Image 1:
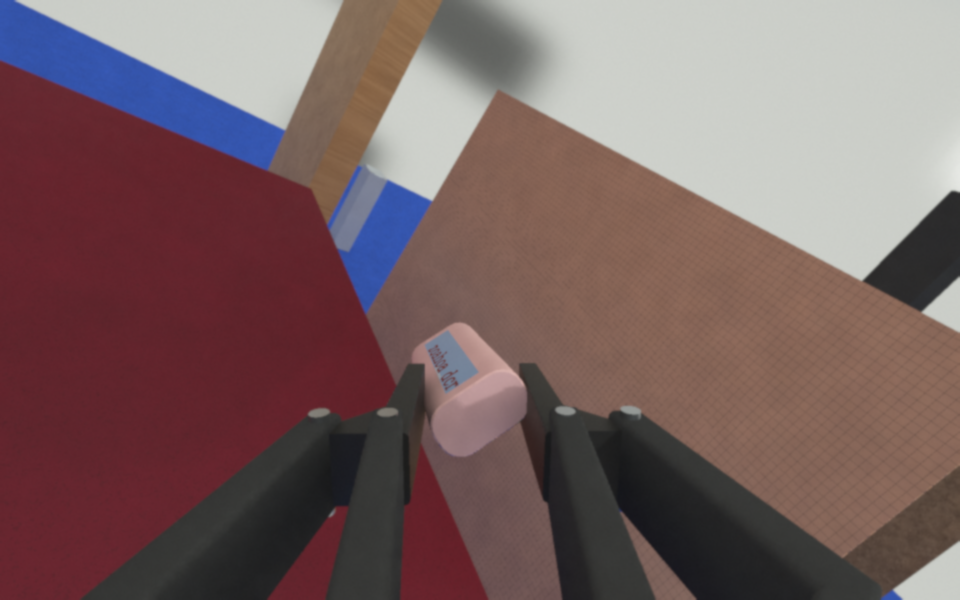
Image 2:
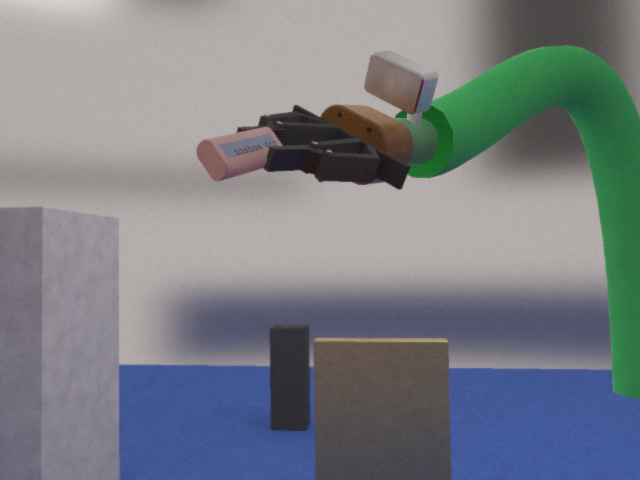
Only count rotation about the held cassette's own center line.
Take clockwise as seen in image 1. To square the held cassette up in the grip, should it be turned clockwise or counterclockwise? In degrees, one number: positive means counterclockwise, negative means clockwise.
-31.0
